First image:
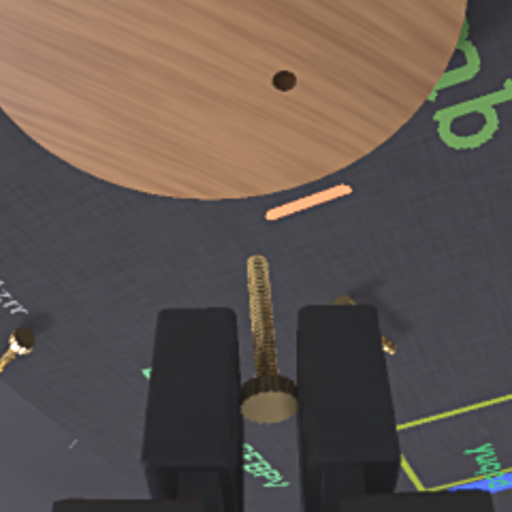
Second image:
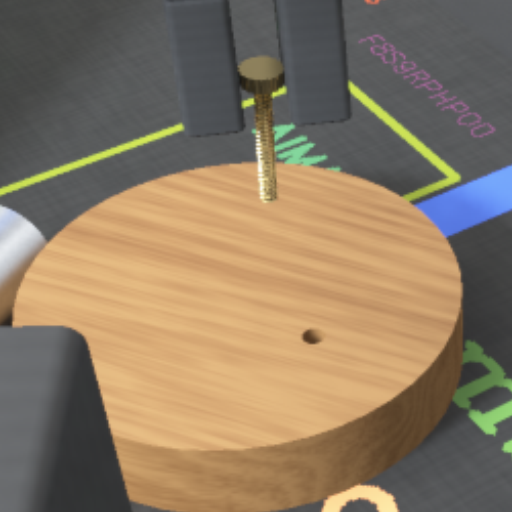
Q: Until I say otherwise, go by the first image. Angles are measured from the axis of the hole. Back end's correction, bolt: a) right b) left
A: b

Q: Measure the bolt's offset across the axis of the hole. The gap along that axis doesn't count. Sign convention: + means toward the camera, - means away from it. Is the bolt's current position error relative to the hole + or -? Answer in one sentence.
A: The error is -.

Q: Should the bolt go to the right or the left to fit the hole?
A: It should go to the right.

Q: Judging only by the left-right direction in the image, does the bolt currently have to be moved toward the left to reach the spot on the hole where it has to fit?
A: No

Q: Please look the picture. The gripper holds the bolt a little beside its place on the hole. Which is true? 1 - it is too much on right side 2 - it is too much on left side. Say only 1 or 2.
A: 2
